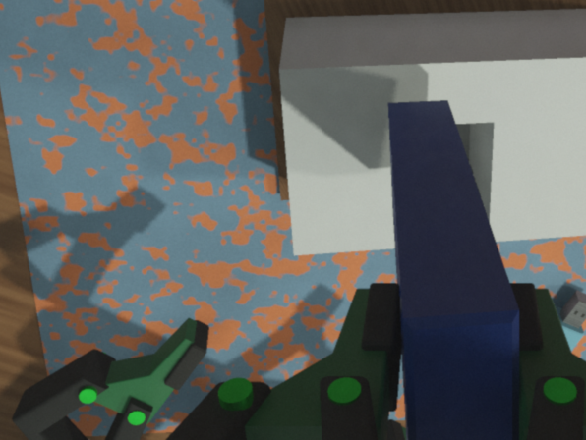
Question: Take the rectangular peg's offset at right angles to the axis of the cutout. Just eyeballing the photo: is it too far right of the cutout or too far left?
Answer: It's too far left.
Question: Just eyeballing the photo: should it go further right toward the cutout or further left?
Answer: It should go further right.
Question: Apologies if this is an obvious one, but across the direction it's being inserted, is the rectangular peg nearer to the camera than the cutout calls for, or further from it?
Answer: nearer
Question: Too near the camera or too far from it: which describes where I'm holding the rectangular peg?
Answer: Too near the camera.
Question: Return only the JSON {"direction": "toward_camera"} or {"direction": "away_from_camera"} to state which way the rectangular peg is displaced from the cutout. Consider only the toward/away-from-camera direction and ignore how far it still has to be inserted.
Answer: {"direction": "toward_camera"}
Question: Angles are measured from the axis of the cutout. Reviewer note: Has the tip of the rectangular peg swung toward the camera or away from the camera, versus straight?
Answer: The tip has swung 10° away from the camera.
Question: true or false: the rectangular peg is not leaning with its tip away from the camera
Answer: false
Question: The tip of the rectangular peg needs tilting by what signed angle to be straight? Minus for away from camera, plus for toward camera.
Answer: +10°
